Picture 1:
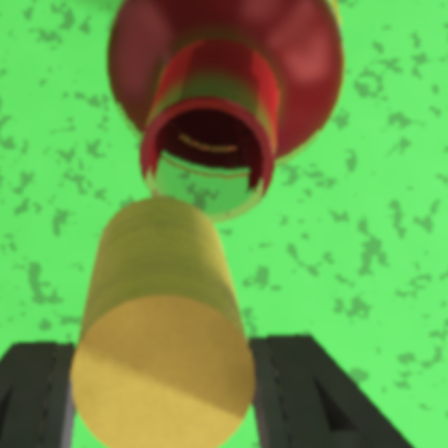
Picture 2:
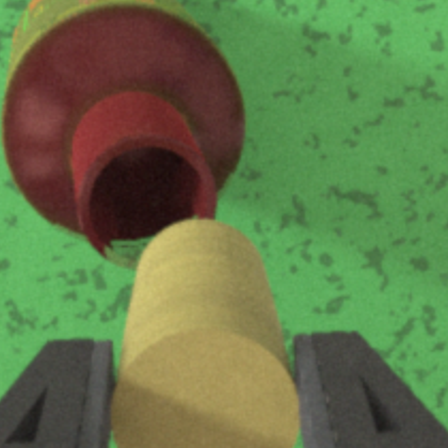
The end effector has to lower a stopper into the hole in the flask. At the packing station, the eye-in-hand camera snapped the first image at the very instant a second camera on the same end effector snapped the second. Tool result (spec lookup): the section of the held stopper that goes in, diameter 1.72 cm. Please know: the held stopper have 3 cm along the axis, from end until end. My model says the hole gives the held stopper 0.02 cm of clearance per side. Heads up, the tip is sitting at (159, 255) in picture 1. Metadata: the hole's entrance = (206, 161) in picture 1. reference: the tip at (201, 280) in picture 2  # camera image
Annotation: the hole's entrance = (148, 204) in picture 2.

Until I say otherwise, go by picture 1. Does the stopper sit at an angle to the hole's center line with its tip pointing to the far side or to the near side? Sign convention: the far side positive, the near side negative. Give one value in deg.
5
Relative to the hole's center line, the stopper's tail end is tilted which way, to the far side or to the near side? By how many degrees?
near side, 5 degrees
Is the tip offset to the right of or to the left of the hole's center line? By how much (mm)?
left, 4 mm
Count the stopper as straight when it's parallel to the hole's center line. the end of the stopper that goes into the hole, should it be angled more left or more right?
right
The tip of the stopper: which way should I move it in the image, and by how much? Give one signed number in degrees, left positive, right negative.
-6°
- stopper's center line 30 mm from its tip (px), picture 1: (163, 379)
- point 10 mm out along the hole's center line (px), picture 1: (201, 188)
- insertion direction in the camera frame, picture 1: [0.12, -0.25, 0.96]
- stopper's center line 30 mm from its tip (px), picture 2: (205, 415)
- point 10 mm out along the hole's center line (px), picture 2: (154, 225)
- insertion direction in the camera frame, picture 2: [-0.12, -0.11, 0.99]
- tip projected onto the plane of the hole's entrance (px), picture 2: (172, 203)
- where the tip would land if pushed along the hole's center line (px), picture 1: (182, 160)
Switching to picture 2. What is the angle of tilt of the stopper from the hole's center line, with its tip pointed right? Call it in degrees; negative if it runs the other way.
8
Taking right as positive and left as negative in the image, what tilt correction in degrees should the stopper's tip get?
-8°
